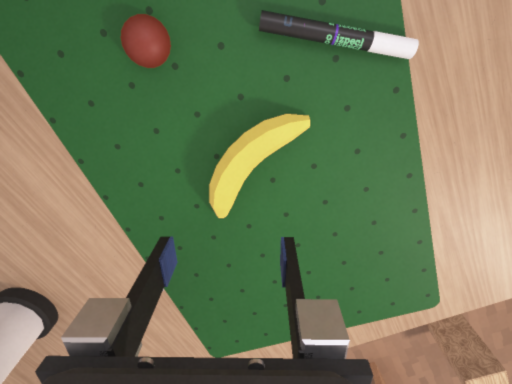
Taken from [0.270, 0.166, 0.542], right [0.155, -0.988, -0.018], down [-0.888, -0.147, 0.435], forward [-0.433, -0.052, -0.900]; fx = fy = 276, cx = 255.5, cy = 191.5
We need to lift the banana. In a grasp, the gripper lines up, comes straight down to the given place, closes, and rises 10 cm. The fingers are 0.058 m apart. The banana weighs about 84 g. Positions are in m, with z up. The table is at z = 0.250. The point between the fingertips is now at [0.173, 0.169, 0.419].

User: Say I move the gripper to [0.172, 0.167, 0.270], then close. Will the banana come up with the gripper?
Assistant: No.

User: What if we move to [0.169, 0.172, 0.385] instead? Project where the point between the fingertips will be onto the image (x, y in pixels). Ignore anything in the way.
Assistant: [228, 222]

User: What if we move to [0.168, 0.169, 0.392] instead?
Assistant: [231, 230]

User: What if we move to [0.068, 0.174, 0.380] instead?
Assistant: [213, 319]

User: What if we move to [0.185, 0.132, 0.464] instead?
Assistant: [312, 308]
